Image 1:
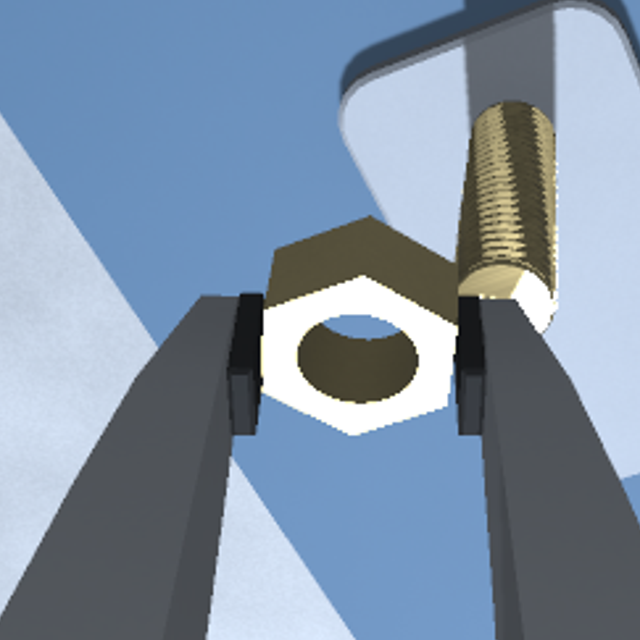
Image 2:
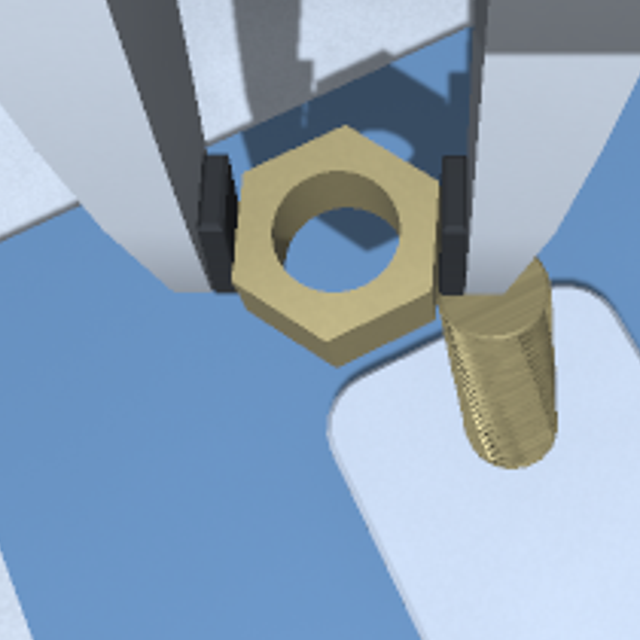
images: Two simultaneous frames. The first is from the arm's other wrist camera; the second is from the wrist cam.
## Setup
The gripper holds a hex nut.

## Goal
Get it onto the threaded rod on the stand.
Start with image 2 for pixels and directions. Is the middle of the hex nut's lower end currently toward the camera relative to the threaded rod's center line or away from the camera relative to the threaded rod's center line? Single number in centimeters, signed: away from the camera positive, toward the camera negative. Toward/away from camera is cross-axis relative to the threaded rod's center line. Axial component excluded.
+0.51
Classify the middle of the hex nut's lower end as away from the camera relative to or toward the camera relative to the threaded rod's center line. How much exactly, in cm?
Away, 0.51 cm
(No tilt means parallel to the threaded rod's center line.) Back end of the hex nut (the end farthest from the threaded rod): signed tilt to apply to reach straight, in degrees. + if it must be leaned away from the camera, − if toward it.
8°
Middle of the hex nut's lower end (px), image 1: (364, 296)
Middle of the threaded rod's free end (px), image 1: (502, 307)
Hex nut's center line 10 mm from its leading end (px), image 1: (357, 358)
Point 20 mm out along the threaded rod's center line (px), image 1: (496, 418)
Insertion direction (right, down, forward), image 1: [0.02, -0.55, 0.84]
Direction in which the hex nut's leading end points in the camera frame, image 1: [-0.02, -0.65, 0.76]
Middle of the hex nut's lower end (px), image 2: (345, 264)
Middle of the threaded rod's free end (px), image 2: (492, 287)
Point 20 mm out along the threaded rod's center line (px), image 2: (480, 195)
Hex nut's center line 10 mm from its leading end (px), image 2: (336, 231)
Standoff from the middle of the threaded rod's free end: 0.25 cm
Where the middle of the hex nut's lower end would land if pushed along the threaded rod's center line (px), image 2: (349, 274)
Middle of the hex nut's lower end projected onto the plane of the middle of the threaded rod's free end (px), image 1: (367, 283)
